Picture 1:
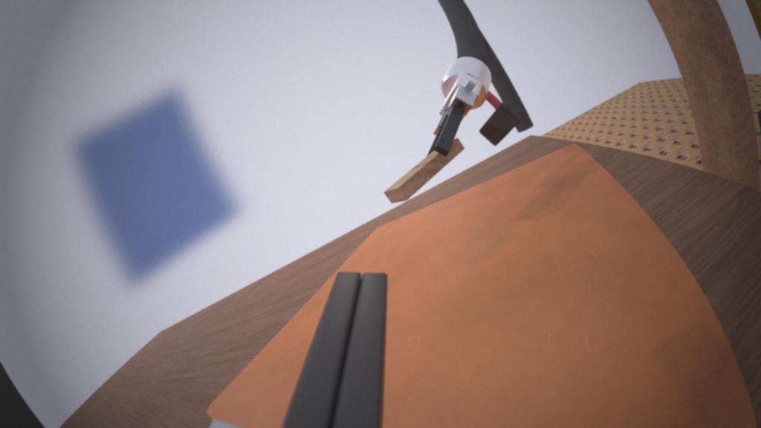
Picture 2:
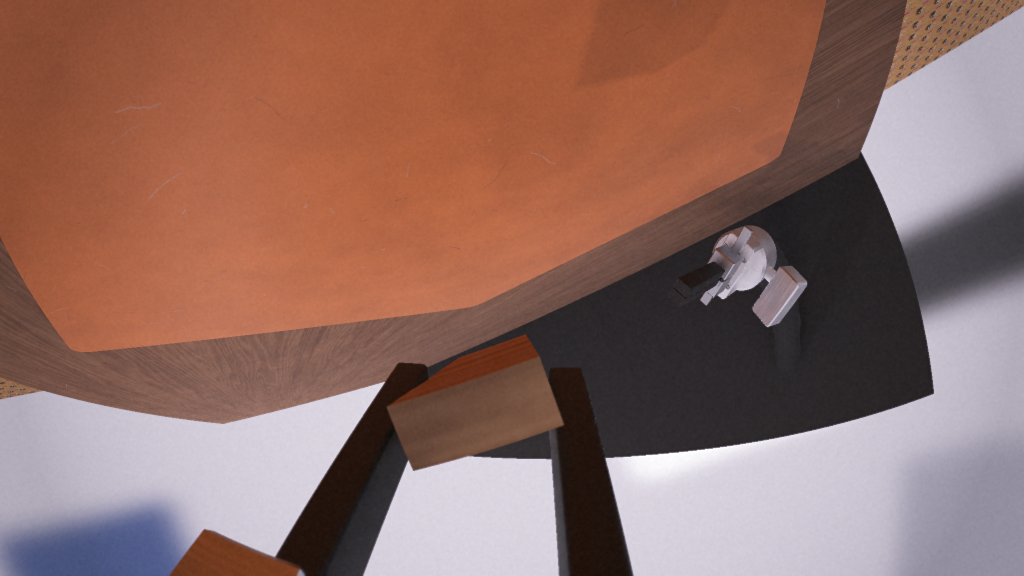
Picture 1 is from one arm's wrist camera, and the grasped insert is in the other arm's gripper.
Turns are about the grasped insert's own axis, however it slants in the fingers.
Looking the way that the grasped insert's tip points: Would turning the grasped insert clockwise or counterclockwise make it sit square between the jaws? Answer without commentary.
clockwise

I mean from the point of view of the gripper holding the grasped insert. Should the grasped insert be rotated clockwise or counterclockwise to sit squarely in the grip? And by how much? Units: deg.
clockwise, 20°

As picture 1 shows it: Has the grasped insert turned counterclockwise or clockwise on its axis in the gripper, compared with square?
clockwise

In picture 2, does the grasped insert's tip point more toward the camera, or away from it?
away

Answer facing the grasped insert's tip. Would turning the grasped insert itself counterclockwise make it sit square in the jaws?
yes
